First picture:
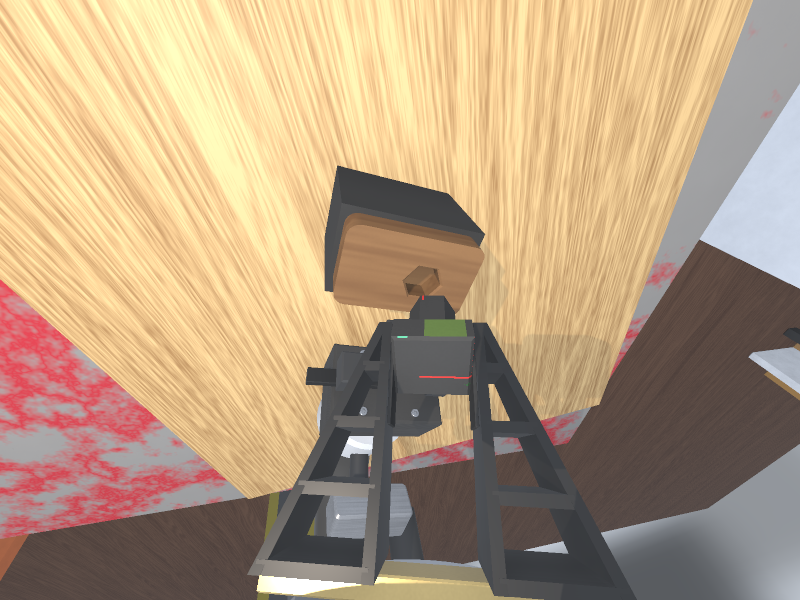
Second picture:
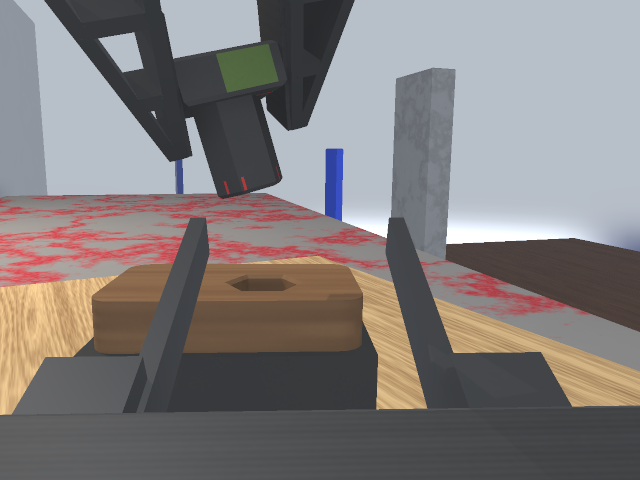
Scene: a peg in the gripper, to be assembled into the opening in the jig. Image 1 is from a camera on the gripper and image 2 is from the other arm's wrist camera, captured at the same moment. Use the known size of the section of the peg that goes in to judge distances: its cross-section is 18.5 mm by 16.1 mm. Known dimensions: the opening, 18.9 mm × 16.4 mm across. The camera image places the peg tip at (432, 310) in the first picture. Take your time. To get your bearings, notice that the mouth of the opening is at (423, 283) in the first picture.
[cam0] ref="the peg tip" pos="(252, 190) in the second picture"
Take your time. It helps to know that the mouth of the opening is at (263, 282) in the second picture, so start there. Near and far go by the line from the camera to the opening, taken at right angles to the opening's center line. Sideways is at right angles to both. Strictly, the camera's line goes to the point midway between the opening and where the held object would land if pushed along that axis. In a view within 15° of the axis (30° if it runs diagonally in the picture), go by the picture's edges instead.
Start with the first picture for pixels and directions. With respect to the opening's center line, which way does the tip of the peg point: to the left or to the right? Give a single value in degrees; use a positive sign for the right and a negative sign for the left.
13

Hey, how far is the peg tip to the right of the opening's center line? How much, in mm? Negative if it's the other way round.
-1.0

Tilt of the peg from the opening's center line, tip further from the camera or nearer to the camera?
further

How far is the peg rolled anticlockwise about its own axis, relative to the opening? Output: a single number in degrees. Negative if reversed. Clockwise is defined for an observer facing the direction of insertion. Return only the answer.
20

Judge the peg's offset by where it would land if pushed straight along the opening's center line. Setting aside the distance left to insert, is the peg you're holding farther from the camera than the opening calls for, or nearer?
Nearer
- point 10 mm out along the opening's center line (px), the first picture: (428, 295)
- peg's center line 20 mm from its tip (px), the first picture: (432, 341)
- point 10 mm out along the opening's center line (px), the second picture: (263, 245)
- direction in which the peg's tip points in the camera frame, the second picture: [0.26, 0.95, 0.18]
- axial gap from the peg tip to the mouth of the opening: 24.7 mm
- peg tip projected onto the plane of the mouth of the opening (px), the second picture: (252, 280)
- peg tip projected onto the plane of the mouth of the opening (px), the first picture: (418, 278)

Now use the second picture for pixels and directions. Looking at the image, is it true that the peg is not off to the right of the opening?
Yes

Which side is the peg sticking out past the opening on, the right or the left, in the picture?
left
